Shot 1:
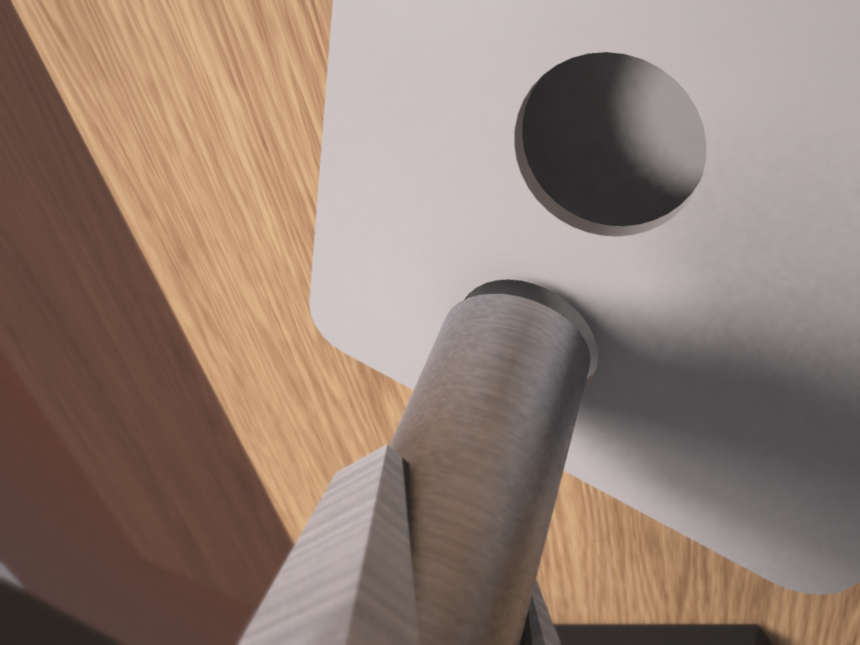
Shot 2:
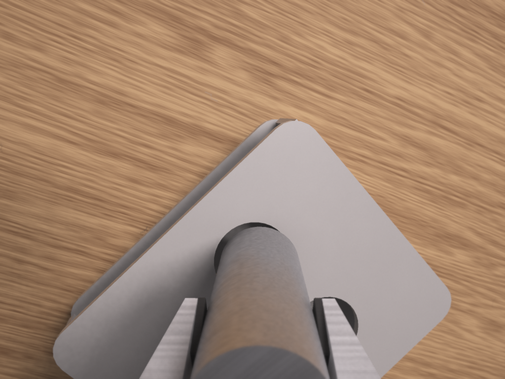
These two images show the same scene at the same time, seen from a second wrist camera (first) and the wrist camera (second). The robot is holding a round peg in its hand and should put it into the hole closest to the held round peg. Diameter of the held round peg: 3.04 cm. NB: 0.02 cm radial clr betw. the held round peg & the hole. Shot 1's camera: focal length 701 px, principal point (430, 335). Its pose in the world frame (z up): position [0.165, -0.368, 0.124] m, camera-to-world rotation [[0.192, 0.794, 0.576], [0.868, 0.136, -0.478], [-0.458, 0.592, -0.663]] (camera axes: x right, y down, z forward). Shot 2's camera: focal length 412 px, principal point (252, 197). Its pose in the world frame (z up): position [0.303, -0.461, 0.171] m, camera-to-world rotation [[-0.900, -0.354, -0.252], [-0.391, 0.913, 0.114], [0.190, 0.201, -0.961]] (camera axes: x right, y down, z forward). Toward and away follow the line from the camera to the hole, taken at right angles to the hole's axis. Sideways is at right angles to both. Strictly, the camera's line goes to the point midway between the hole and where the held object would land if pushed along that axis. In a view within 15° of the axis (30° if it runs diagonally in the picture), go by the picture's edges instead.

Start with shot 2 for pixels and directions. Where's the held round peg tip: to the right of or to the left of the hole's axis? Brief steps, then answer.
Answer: Tip at (259, 264), hole at (252, 259)
Gap along the axis ≈ 4.3 mm
Pushed straight in, it lands at (257, 260)
Its miss has a component of 3.5 px right
Scale that way ≈ 2.54 px/mm
Offset = 3.5 / 2.54 = 1.4 mm
Answer: Right
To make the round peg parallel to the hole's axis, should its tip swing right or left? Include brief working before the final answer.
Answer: Tip at (259, 264)
50 mm back along its center line: (259, 336)
If it were straight, that would be at (298, 331)
The difference has a component of 35.9 px left
At about 3.77 px/mm, that's 35.9 / 3.77 = 9.5 mm
Its tail end leans asin(9.5 / 50) = 11° that way, so its tip points right
Answer: Left
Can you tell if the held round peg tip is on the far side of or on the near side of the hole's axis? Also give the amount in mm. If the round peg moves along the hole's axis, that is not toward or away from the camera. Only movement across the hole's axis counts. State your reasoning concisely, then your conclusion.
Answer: Shot 2: tip at (259, 264), hole at (252, 259)
Shot 1: tip at (514, 347), hole at (524, 342)
Let g be the gap along the axis, d the offset away from shot 2's camera, and s the offset to the right in shot 2
s ≈ 1.4 mm
In shot 2 it looks 2.8 mm out along the axis: 0.39 g + 0.92 d - 0.01 s = 2.8
In shot 1 it looks 2.0 mm out along the axis: 0.7 g - 0.71 d - 0.1 s = 2.0
Solving: g = 4.3 mm, d = 1.2 mm
Answer: 1.2 mm to the far side
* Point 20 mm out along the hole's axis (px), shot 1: (485, 406)
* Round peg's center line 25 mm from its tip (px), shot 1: (478, 451)
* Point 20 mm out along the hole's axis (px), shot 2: (263, 280)
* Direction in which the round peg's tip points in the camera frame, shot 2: [0.02, -0.22, 0.97]
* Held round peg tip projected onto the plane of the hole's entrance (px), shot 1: (522, 335)
